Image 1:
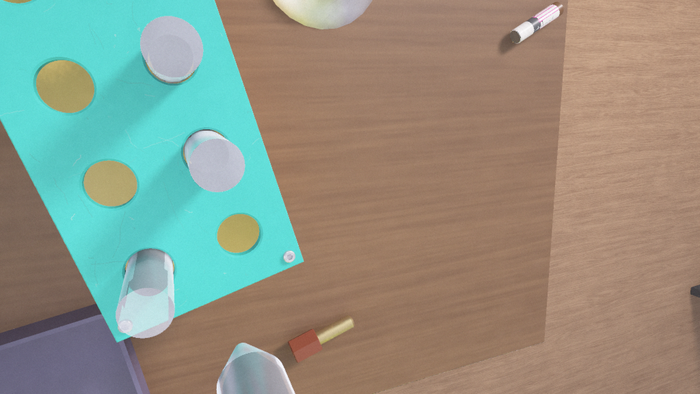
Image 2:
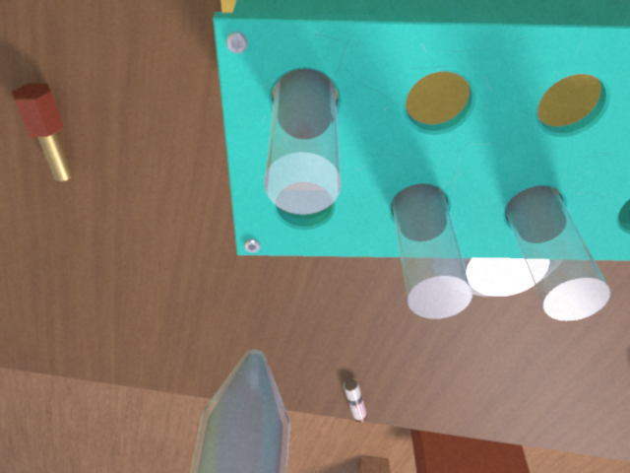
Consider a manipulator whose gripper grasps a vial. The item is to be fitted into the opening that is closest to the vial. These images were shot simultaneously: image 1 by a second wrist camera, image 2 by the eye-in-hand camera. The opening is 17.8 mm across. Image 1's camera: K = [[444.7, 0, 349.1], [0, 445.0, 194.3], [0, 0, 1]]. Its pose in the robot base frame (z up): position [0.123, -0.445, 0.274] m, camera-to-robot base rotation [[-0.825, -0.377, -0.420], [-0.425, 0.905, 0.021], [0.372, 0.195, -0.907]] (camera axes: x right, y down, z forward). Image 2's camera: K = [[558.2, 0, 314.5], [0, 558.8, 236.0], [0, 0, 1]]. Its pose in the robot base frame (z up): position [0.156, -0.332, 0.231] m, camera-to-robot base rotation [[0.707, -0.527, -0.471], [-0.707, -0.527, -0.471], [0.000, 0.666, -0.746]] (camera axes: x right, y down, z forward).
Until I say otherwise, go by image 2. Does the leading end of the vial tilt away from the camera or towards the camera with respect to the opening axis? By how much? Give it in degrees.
0°
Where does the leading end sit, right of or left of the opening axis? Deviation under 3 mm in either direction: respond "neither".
Left
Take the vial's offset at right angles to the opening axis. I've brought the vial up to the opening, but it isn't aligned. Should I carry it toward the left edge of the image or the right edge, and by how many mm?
The right edge, 10.1 mm
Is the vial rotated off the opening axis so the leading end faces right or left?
Right
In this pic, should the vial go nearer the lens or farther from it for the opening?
Farther
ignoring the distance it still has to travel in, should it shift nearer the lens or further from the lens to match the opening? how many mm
further from the lens, 12.2 mm
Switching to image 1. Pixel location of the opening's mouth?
(239, 235)
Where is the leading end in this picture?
(242, 349)
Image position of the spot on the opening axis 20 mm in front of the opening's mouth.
(247, 250)
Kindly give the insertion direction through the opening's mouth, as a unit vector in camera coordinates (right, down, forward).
[-0.37, -0.20, 0.91]
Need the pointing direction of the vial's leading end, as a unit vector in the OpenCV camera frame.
[-0.38, -0.23, 0.90]
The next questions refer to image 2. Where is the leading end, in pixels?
(254, 355)
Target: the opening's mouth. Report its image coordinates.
(304, 206)
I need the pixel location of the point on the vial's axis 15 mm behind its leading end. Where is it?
(245, 421)
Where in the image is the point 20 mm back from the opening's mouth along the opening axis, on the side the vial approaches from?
(303, 250)
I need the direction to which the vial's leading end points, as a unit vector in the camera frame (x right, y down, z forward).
[0.03, -0.66, 0.75]
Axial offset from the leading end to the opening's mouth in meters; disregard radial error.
0.0656 m
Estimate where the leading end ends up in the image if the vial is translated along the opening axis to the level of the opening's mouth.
(272, 172)
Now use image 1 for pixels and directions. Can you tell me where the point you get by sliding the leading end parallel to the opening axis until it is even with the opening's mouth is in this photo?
(217, 267)
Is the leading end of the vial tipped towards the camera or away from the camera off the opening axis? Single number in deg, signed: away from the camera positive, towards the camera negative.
-2
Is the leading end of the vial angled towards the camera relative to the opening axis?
Yes
